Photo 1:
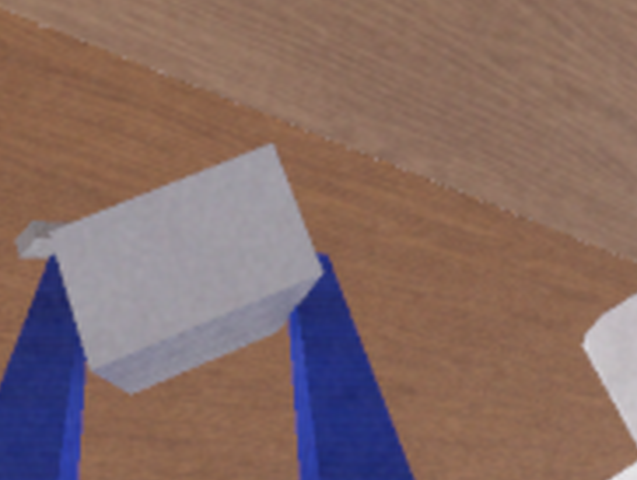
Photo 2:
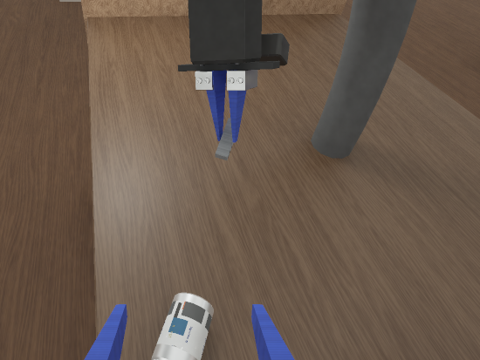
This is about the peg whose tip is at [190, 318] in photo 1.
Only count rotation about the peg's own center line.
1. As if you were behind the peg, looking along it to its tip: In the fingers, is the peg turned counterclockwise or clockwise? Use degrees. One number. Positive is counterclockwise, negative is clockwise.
21
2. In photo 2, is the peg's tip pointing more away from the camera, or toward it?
Toward
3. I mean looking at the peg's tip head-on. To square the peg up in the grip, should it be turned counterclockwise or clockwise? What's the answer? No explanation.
Counterclockwise
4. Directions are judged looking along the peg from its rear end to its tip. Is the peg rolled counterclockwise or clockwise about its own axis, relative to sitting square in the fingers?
Counterclockwise
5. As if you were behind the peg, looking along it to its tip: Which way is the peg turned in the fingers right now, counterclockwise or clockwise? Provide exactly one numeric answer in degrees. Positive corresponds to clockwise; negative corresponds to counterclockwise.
-21
